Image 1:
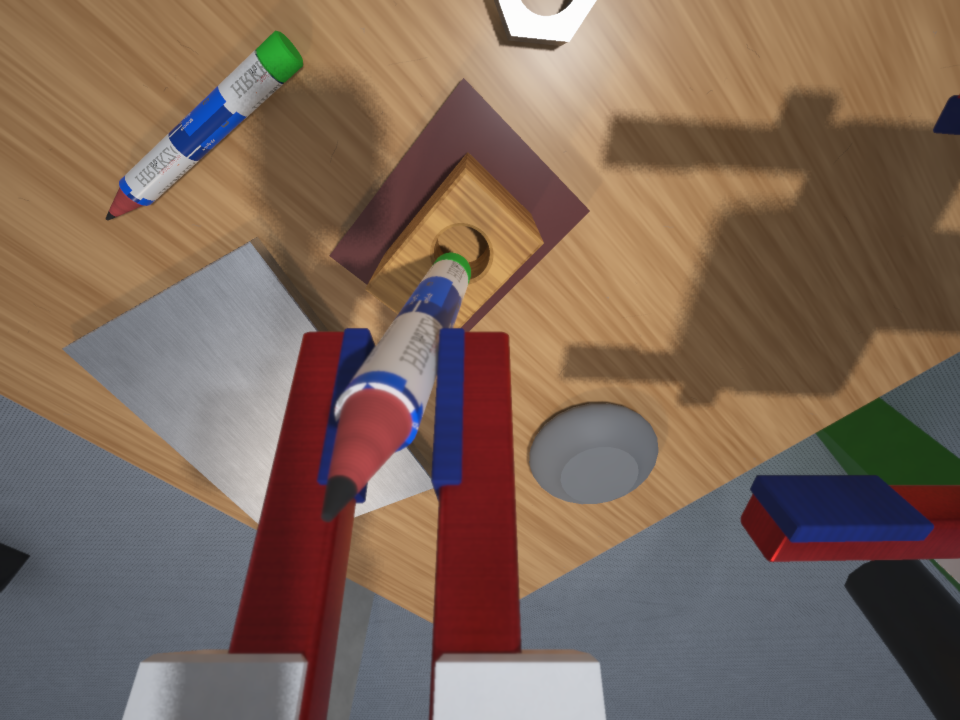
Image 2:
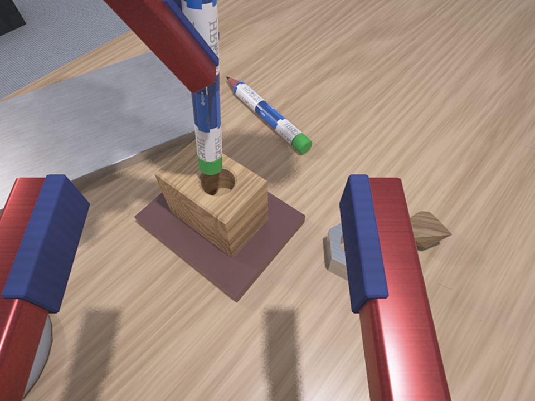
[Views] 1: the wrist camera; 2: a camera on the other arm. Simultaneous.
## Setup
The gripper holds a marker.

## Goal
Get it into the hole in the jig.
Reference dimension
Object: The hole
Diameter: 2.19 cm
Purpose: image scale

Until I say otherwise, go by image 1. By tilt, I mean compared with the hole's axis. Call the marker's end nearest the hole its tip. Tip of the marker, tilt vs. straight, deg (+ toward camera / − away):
-5°
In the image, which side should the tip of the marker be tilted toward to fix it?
Left
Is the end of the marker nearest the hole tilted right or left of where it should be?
right
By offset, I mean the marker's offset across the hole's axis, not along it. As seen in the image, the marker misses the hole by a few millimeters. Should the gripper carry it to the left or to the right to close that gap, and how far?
To the right, 2.9 mm
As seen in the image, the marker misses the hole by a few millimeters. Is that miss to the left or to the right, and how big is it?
To the left, 2.9 mm
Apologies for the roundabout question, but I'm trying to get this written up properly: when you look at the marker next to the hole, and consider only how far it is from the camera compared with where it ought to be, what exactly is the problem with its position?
It's too far from the camera
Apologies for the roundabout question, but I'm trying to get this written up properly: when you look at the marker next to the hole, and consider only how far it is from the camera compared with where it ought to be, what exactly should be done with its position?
Move it closer to the camera
